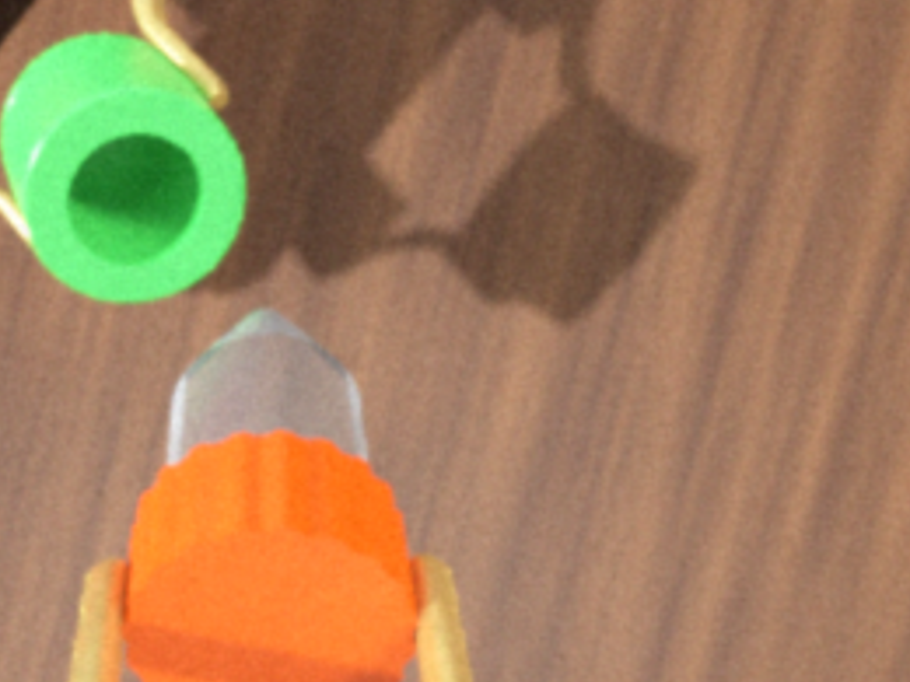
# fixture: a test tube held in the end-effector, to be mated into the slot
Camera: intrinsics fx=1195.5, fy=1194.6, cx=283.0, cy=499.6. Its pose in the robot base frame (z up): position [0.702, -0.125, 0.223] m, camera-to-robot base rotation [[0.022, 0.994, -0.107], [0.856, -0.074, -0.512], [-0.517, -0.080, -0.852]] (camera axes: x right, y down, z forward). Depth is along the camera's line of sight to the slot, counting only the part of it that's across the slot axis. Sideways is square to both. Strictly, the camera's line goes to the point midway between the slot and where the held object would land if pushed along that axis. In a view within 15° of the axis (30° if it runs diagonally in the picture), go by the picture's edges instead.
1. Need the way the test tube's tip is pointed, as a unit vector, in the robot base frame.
[-0.71, -0.37, -0.60]

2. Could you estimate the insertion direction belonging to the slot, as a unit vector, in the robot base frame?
[-0.67, -0.60, -0.44]

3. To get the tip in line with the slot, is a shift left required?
yes

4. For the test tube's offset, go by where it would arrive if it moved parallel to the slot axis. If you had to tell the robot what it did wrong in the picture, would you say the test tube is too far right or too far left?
I'd say it's too far right.

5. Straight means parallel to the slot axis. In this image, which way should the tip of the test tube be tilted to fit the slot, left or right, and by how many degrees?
Left, 15 degrees

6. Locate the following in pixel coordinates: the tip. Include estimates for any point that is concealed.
(265, 327)

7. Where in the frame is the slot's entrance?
(137, 202)

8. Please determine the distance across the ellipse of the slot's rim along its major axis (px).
141

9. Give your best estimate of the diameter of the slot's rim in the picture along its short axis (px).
131

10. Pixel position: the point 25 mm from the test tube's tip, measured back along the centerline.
(267, 457)

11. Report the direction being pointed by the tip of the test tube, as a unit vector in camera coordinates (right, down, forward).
[-0.02, -0.63, 0.78]

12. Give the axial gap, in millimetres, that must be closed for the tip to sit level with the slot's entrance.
48 mm

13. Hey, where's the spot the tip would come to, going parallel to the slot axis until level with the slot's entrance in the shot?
(171, 168)

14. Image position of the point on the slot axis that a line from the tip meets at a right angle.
(221, 367)

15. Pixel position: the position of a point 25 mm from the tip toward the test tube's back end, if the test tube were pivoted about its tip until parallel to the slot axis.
(336, 447)
